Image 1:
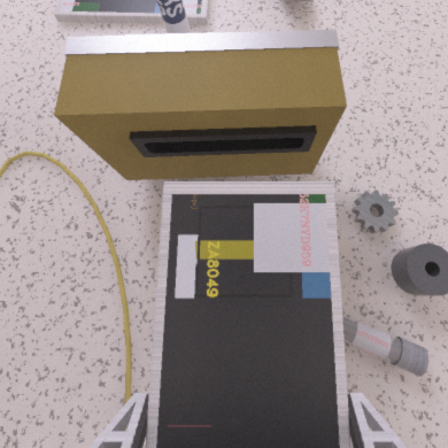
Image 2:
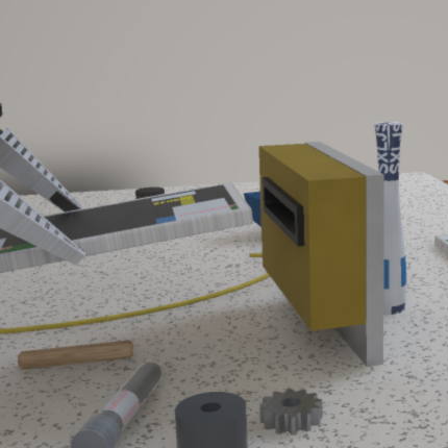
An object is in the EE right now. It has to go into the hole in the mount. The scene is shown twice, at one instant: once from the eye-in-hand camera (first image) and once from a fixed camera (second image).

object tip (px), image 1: [248, 183]
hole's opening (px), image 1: [225, 145]
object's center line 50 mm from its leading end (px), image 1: [248, 317]
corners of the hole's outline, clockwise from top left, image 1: [142, 142], [305, 137], [301, 148], [150, 153]
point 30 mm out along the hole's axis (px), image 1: [225, 210]
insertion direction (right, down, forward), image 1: [-0.04, -0.93, 0.36]
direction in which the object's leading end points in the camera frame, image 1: [0.00, -0.97, 0.24]
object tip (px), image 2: [241, 201]
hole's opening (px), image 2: [278, 209]
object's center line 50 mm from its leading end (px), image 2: [140, 220]
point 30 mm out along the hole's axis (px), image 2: [221, 213]
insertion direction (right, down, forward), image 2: [0.94, -0.07, 0.33]
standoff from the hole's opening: 21 mm
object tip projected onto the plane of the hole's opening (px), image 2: [282, 198]
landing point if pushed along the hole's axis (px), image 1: [247, 136]
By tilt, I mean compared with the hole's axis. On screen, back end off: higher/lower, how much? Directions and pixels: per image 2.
Lower, 6°
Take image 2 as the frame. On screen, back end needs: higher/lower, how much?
Higher, 6°
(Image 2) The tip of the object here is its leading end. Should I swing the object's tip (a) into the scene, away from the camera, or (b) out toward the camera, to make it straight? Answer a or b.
a
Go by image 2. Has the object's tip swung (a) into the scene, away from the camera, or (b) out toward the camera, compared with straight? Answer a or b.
b
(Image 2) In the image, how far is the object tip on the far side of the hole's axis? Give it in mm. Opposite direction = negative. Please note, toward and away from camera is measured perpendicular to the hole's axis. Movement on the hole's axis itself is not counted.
-12
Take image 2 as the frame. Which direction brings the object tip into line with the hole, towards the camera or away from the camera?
away
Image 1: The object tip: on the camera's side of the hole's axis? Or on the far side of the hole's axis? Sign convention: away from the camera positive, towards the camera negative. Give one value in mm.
-8
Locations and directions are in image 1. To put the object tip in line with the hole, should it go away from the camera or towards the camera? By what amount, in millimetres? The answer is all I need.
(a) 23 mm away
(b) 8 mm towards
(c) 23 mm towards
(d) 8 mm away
d
